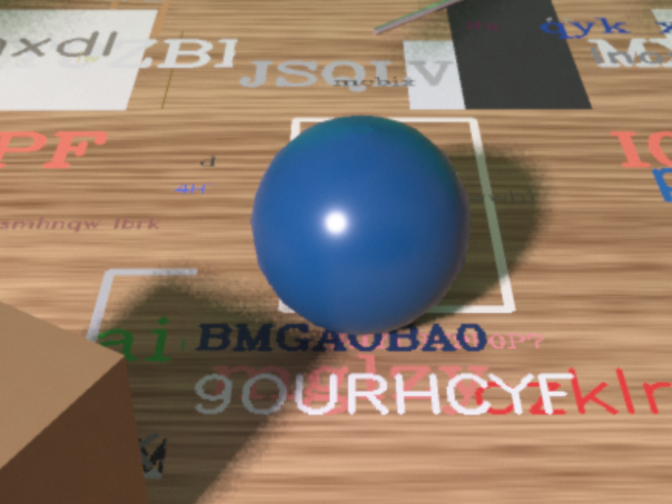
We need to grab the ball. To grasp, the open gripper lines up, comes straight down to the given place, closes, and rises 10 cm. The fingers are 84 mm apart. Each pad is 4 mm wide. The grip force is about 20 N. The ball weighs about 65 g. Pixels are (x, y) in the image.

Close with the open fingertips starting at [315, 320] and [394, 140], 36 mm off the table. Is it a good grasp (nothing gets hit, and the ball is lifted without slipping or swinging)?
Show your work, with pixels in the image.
Way in: clear.
The fingers overlap it by 23 mm from their tips.
Width at the pads: 57 mm
Once gripped, the pads press on it about 10° from head-on.
Weight: about 65 g
Center of mass: [360, 225], 1 mm horizontally from the middle of where it's gripped
The pads can hold that.
Answer: Yes
